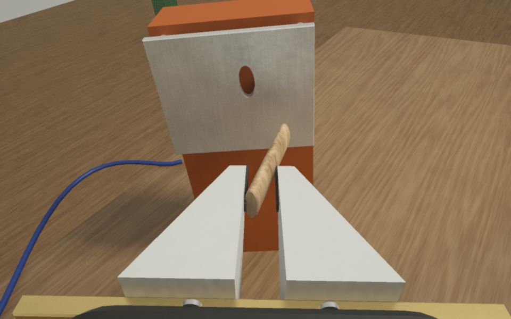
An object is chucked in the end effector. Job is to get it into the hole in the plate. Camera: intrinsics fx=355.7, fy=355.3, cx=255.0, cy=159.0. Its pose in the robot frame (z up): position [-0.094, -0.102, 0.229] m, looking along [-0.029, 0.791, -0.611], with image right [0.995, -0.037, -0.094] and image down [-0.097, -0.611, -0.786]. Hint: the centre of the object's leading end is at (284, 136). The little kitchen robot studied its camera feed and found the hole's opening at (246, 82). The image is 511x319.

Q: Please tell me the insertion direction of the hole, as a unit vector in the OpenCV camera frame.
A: [0.02, -0.62, 0.79]

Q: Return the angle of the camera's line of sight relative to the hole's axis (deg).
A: 26°

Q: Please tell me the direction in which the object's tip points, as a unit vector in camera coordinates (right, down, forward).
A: [0.33, -0.61, 0.72]

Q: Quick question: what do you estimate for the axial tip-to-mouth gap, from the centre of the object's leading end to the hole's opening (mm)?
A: 21.9 mm

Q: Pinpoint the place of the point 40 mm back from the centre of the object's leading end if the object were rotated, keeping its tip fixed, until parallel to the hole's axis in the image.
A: (288, 195)

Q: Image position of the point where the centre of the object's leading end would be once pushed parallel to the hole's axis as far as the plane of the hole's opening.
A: (282, 112)

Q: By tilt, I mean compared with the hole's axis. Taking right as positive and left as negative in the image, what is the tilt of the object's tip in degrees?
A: 18°

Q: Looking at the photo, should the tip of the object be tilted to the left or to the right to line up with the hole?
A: To the left.

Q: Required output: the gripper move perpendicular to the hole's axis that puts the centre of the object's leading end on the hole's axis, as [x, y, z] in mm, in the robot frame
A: [-16.6, 1.0, 18.6]

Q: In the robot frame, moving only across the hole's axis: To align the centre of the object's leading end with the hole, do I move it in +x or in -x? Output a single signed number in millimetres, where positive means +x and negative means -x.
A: -16.6

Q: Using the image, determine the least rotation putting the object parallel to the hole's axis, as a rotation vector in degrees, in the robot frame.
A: [0, 0, 18]

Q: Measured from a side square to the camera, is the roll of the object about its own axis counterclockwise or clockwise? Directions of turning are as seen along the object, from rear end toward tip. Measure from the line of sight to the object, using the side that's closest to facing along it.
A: counterclockwise

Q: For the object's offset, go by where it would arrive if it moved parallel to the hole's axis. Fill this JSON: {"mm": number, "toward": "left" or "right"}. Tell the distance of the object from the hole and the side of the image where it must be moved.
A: {"mm": 18.0, "toward": "left"}

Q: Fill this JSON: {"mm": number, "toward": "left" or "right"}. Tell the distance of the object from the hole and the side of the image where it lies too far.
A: {"mm": 18.0, "toward": "right"}

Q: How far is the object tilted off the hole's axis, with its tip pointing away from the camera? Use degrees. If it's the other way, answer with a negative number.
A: -2

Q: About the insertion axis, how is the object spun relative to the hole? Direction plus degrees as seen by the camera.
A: CW 5°

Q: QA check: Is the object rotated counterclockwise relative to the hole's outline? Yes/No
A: No

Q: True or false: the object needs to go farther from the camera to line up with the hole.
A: False
